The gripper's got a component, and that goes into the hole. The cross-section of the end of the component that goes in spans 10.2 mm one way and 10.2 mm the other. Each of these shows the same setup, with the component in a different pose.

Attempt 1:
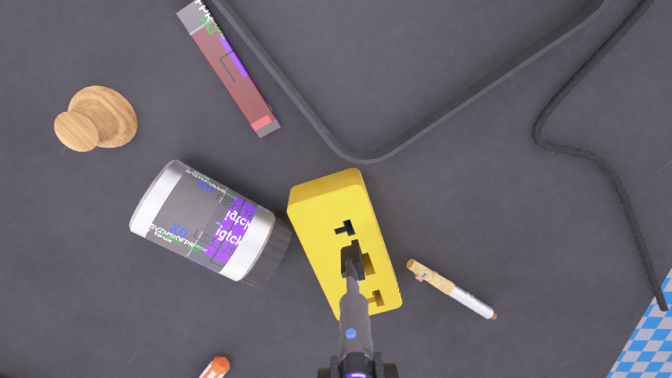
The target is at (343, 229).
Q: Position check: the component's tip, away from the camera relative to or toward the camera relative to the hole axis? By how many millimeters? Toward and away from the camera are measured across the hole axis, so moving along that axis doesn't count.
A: Toward, 5 mm
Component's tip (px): (350, 247)
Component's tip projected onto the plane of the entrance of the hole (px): (348, 221)
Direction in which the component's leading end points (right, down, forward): [0.01, -0.40, 0.91]

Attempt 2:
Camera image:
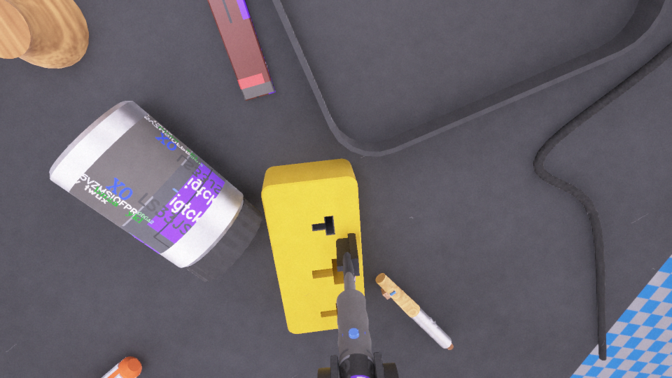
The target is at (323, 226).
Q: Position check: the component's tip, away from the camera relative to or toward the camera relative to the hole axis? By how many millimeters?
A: Away, 10 mm
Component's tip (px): (345, 239)
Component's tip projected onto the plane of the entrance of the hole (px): (345, 239)
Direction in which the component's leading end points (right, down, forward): [-0.02, -0.46, 0.89]

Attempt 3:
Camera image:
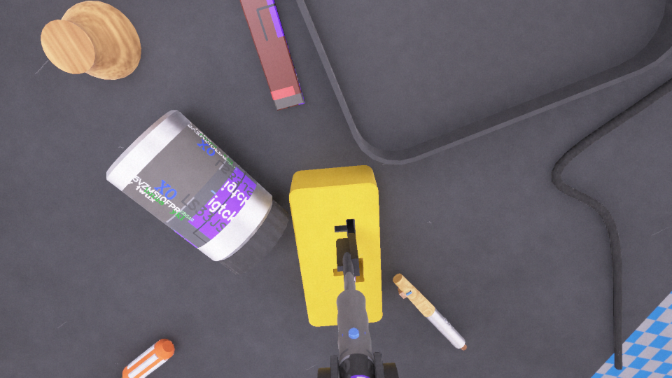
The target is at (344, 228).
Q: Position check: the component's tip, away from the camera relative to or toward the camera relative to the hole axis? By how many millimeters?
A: 0 mm
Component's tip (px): (345, 239)
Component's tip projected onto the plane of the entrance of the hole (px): (344, 228)
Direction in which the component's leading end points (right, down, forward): [-0.02, -0.46, 0.89]

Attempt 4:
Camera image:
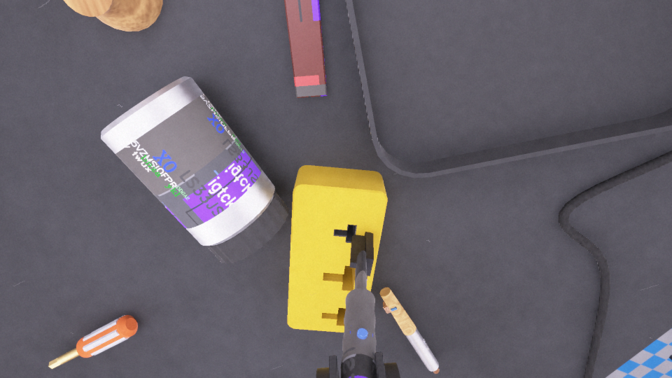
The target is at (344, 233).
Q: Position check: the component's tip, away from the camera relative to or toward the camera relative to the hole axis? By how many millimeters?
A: Away, 2 mm
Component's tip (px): (361, 237)
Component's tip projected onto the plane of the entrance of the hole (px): (361, 235)
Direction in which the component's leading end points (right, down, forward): [0.08, -0.48, 0.87]

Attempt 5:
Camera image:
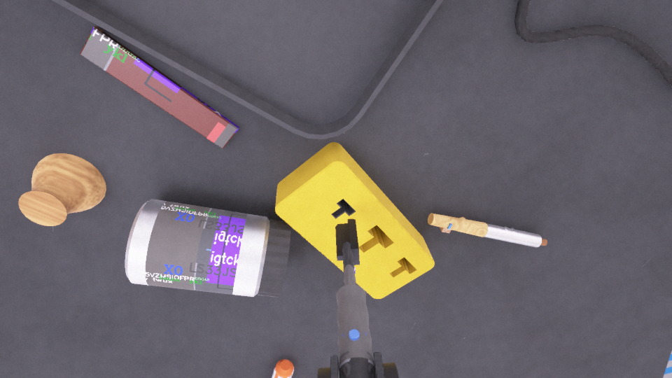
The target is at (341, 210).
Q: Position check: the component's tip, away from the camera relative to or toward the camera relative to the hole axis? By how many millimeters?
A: Toward, 2 mm
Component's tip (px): (345, 225)
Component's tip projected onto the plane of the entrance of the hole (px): (342, 207)
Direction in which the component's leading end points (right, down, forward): [-0.02, -0.57, 0.82]
